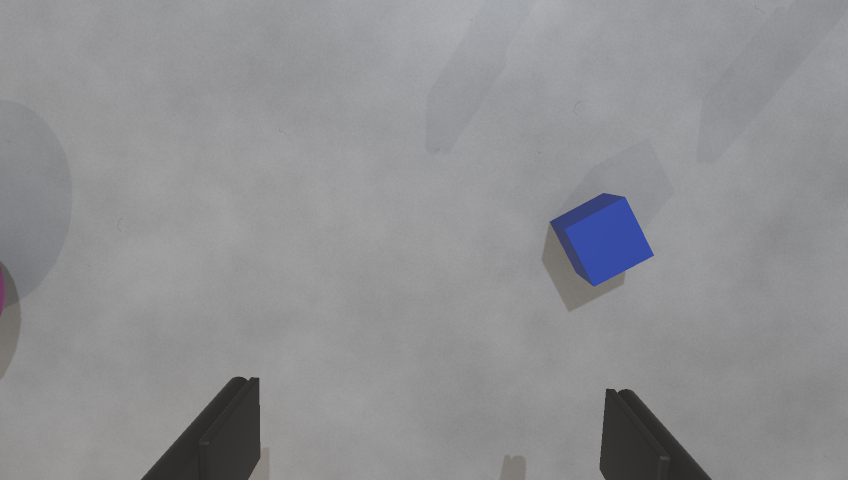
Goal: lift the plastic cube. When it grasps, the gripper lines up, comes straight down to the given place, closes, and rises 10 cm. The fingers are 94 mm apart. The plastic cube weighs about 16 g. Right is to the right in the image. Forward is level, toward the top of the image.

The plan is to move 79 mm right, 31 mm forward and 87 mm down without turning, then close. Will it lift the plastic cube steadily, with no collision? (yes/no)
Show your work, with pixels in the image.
Open fingertips: (505, 253) and (727, 260)
Their height above the table: 6 mm
Way in: clear.
The fingers overlap it by 20 mm from their tips.
Width at the pads: 31 mm
Once gripped, the pads press on it about 10° from head-on.
Weight: about 16 g
Center of mass: (599, 237), 7 mm horizontally from the middle of where it's gripped
The pads can hold that.
Answer: yes
